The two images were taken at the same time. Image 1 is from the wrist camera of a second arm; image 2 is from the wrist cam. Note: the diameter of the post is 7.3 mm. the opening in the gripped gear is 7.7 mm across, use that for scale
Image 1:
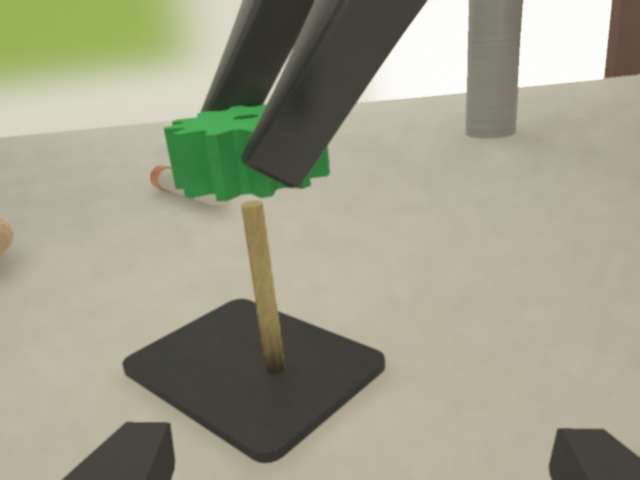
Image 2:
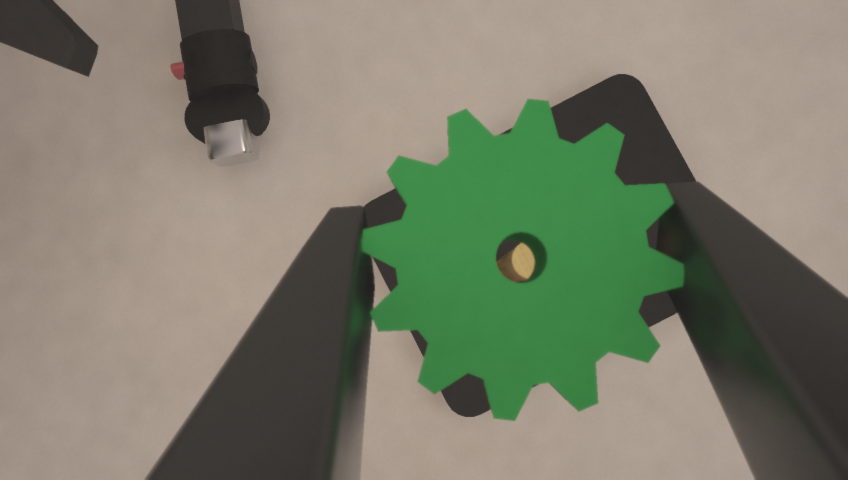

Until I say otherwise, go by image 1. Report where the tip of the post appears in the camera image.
[251, 203]

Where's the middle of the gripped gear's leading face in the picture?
[254, 176]

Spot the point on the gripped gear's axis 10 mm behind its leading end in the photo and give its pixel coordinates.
[249, 144]

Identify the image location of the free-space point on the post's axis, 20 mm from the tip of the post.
[243, 143]

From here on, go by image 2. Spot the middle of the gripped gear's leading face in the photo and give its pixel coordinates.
[512, 262]

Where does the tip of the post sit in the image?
[531, 259]

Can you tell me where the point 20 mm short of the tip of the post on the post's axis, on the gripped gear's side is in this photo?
[544, 253]

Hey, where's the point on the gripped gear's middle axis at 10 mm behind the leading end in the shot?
[516, 260]

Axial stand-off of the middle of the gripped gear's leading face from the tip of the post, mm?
10 mm

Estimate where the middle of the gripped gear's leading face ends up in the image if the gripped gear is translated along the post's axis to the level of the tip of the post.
[508, 264]

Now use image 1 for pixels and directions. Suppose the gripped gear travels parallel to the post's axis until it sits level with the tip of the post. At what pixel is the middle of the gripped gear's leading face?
[258, 206]

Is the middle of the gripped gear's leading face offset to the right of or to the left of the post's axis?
Right

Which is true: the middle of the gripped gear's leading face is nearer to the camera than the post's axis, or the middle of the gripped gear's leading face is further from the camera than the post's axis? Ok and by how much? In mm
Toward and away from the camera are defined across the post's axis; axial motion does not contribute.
Nearer, 4 mm

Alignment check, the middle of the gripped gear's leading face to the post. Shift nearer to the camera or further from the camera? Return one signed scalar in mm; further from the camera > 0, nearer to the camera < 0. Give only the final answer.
4

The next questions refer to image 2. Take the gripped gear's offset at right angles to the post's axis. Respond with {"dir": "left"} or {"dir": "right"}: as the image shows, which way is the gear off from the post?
{"dir": "left"}

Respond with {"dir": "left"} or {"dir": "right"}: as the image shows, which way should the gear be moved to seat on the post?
{"dir": "right"}
